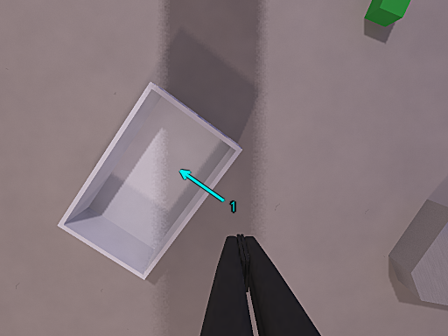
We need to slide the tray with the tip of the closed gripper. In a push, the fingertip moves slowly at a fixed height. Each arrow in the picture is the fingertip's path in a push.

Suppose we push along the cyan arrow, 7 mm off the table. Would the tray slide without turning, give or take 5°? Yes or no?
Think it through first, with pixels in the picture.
The push goes from (222, 200) to (181, 171).
In the picture, it goes mostly left.
The center of mass is at (155, 180).
The push's line passes above the center of mass.
Pushing left, above the center of mass, turns it counterclockwise.
Answer: No
